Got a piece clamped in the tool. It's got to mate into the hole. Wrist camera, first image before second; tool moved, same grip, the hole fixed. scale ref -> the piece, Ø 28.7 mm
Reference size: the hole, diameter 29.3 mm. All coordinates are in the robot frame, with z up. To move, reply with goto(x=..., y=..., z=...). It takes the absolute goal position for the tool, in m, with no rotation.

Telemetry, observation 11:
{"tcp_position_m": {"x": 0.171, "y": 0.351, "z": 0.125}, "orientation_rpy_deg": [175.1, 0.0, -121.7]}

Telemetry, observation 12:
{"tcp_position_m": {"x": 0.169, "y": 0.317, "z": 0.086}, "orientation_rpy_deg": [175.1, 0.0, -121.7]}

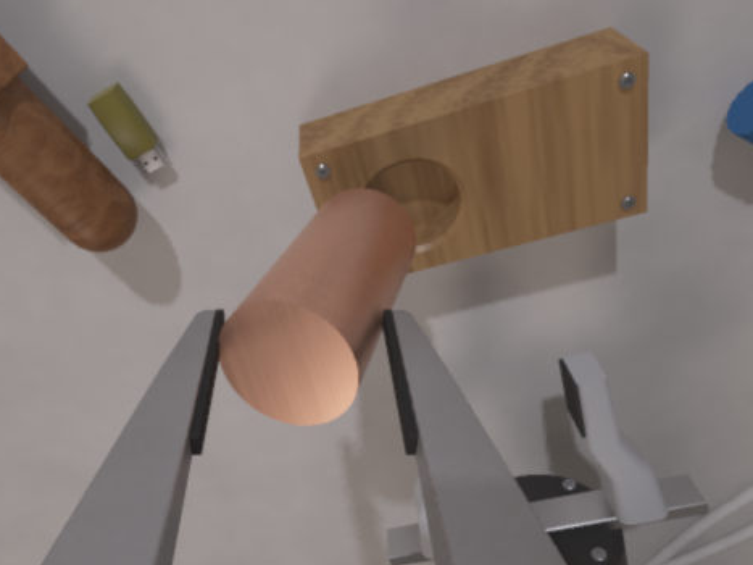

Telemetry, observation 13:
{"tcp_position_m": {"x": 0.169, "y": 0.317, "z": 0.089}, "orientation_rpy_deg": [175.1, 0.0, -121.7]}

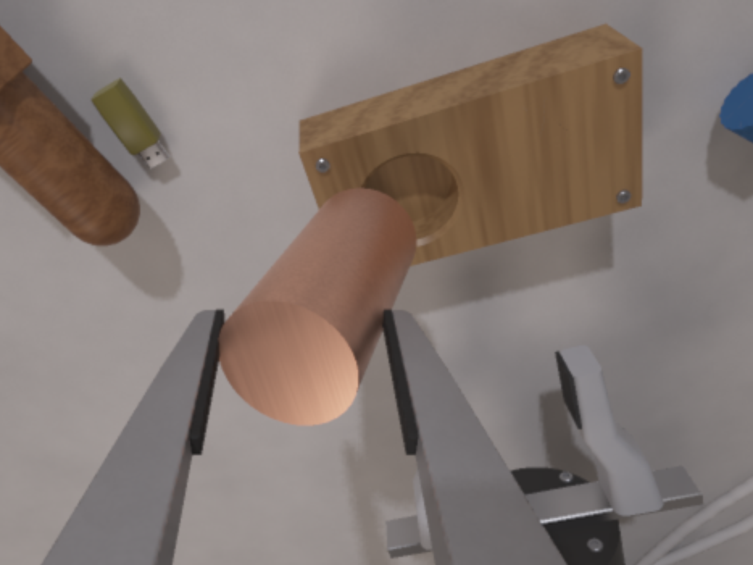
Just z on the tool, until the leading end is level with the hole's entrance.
goto(x=0.169, y=0.317, z=0.066)
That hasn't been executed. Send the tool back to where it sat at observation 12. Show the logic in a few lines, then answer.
Now at {"x": 0.169, "y": 0.317, "z": 0.089}
Move by {"x": 0.000, "y": 0.000, "z": -0.003}
x: 0.169 + 0.000 = 0.169
y: 0.317 + 0.000 = 0.317
z: 0.089 - 0.003 = 0.086
Answer: goto(x=0.169, y=0.317, z=0.086)
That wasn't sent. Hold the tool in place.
goto(x=0.169, y=0.317, z=0.089)
